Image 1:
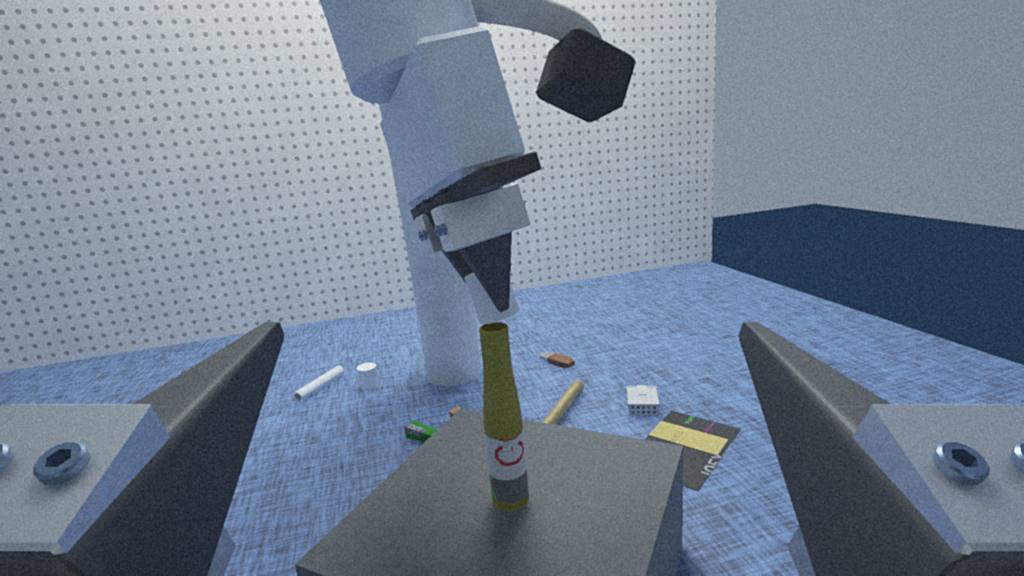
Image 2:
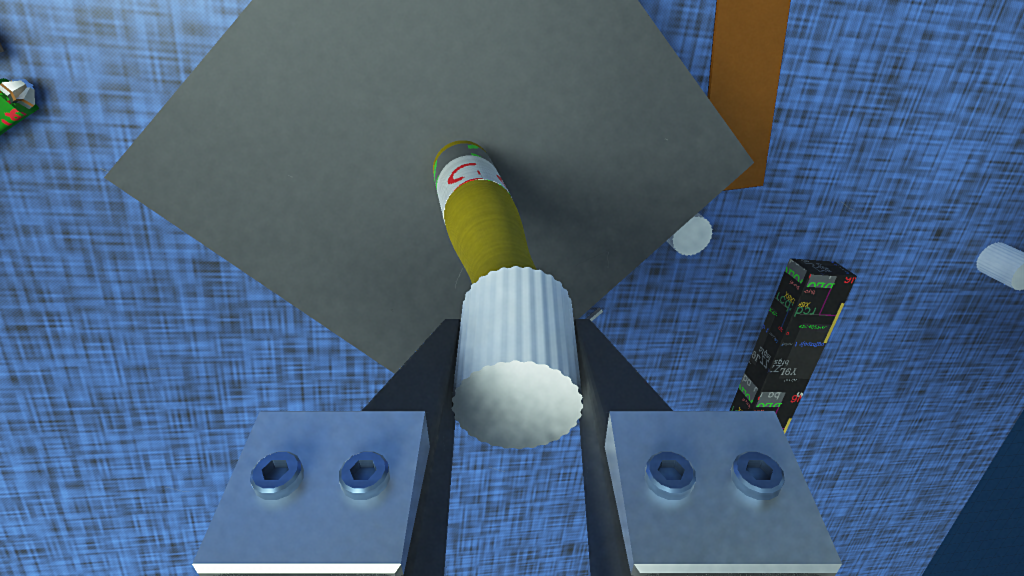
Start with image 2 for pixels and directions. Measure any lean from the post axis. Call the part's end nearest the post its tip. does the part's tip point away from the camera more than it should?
no

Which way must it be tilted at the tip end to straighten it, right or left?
left

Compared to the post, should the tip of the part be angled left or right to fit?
Left.

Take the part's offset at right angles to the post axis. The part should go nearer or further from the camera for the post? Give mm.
Further, 3.7 mm.
